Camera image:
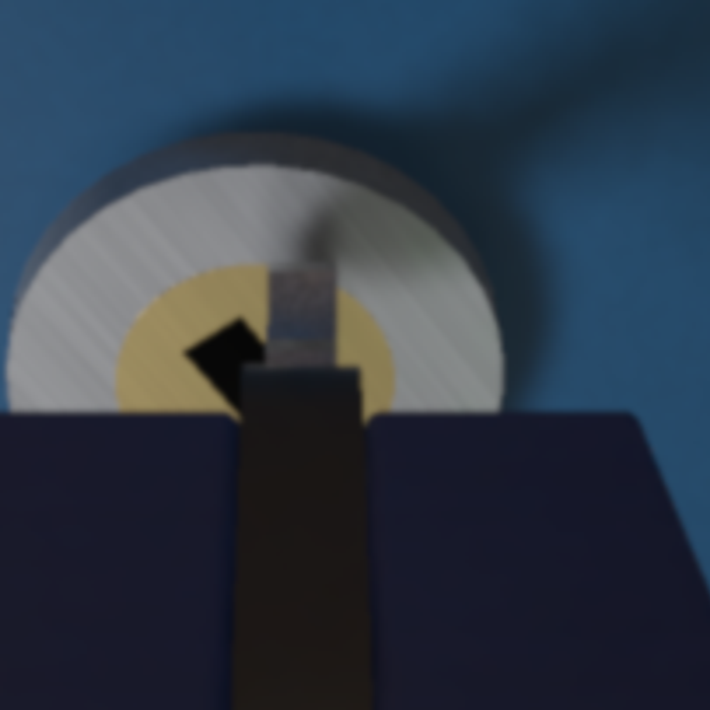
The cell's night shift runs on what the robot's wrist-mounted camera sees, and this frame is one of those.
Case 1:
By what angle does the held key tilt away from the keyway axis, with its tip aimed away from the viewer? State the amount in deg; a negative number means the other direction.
-1.5

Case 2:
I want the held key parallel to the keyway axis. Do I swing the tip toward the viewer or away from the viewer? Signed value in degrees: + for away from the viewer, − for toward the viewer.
1.5
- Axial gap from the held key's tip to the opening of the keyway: 1.4 mm
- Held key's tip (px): [302, 281]
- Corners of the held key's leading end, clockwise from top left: [268, 263], [335, 263], [335, 300], [268, 300]

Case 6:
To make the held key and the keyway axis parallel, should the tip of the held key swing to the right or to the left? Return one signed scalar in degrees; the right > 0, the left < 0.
-1.1

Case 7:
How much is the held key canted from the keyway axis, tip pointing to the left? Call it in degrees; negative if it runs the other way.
-1.1
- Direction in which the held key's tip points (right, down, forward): [0.00, -0.63, 0.78]
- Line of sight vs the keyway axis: 34.0 degrees

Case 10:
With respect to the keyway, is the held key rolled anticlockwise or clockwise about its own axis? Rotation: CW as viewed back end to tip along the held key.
Clockwise

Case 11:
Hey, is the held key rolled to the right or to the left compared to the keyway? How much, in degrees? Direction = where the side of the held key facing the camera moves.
Right, 35.3 degrees
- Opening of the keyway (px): [255, 383]
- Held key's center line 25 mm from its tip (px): [302, 686]

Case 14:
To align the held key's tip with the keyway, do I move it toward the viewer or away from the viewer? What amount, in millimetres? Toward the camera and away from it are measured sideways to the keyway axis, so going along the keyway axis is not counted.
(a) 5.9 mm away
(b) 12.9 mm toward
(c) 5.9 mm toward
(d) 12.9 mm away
a
